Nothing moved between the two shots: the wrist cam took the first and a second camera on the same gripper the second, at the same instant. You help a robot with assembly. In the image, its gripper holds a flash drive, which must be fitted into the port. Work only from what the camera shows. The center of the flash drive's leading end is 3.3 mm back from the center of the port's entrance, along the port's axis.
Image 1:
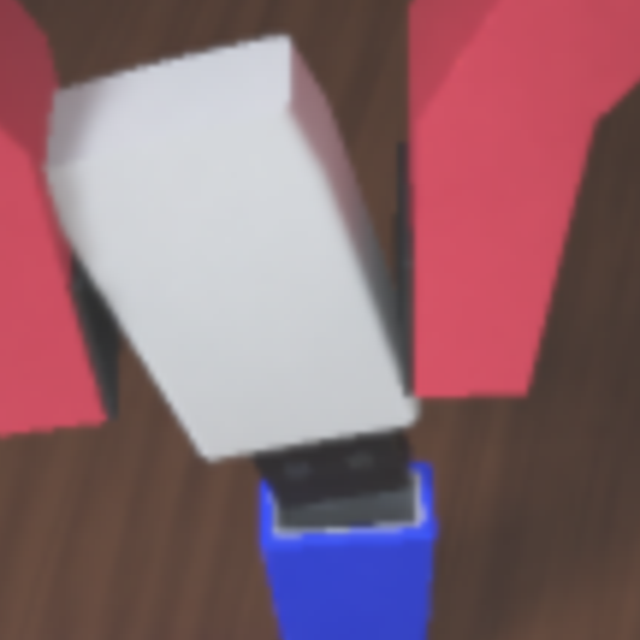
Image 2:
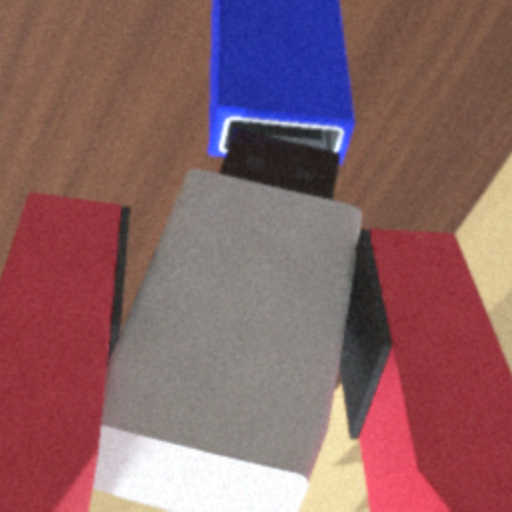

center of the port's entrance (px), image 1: (346, 502)
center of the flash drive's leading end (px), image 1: (345, 479)
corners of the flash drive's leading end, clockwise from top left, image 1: (278, 470), (412, 448), (413, 489), (278, 511)
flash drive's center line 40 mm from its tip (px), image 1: (200, 176)
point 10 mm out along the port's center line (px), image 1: (343, 458)
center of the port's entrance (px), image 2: (281, 140)
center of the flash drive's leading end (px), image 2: (284, 155)
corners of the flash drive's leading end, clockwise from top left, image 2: (234, 126), (342, 151), (333, 184), (227, 159)
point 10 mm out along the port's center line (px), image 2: (284, 206)
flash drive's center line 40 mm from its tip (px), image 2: (212, 414)
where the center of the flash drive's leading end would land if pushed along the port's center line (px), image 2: (283, 134)
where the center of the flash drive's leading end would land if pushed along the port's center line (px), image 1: (346, 493)
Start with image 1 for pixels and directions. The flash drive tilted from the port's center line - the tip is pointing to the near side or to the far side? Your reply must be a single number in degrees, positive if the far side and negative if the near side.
-11
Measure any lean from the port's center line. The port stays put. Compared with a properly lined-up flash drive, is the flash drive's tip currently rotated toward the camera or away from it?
The tip is rotated 11° toward the camera.
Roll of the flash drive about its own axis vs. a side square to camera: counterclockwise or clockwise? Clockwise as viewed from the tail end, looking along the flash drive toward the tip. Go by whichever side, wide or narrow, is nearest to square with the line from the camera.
clockwise
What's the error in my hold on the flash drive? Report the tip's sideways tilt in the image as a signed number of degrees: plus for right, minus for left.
12°
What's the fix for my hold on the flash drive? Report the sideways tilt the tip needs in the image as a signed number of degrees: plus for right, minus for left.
-12°
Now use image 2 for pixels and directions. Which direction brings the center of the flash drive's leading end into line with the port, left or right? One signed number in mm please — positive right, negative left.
-0.2
